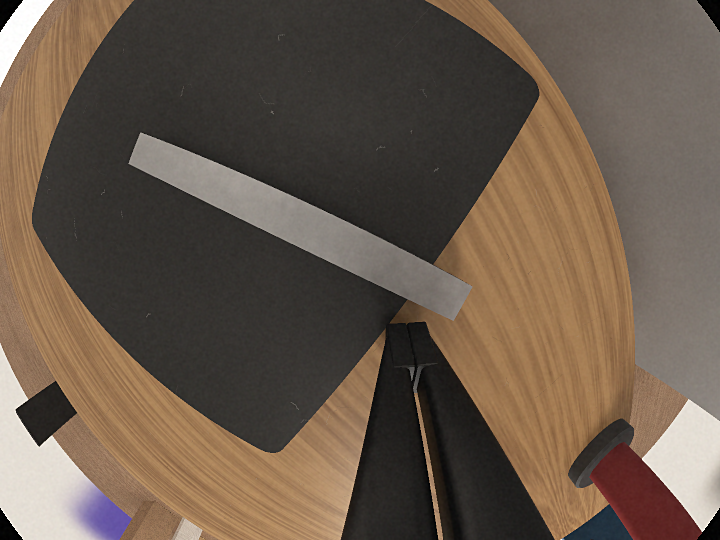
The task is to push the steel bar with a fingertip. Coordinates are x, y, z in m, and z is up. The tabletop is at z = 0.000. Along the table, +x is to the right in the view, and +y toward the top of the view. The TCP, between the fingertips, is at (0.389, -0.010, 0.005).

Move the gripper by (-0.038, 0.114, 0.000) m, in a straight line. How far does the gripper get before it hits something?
About 0.010 m

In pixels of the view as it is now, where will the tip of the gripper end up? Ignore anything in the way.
(321, 90)
